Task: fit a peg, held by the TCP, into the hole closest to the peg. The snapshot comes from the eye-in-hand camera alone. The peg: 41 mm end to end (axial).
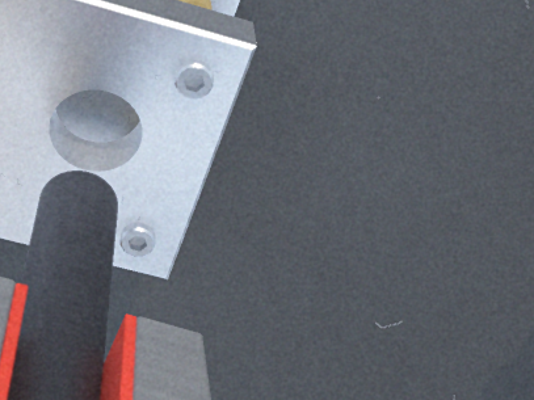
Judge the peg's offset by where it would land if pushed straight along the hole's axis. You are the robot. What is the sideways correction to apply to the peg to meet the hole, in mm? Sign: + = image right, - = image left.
+0.8 mm

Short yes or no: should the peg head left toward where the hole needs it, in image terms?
No

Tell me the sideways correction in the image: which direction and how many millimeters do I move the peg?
Right, 0.8 mm

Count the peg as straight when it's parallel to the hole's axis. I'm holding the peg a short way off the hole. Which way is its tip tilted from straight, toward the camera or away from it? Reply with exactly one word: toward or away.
away

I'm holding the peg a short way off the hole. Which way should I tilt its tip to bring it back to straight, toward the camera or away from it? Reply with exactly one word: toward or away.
toward

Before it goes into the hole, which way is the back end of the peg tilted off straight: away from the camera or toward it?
The back end is tilted 2° toward the camera.

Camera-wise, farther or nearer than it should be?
Farther
